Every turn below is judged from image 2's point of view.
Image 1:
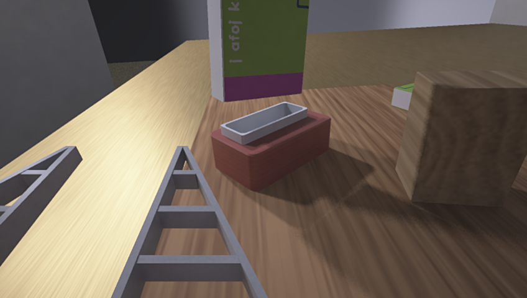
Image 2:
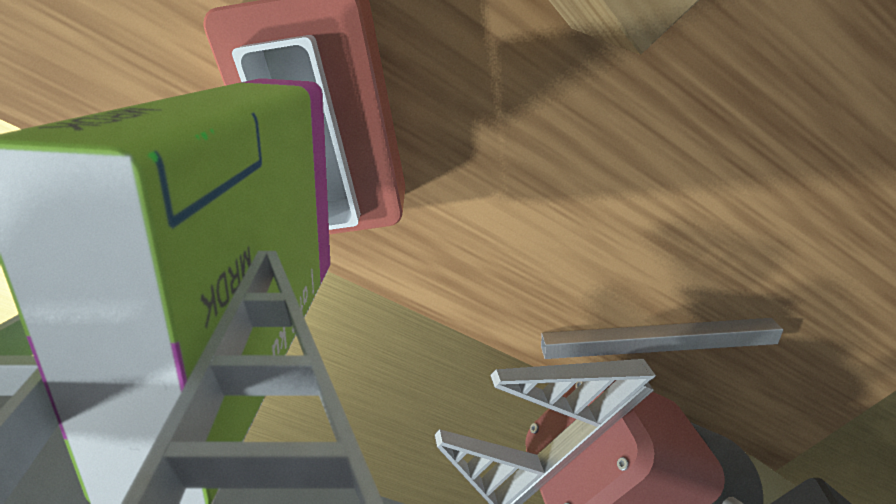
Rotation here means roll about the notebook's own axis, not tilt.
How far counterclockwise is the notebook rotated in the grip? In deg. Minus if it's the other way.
-3
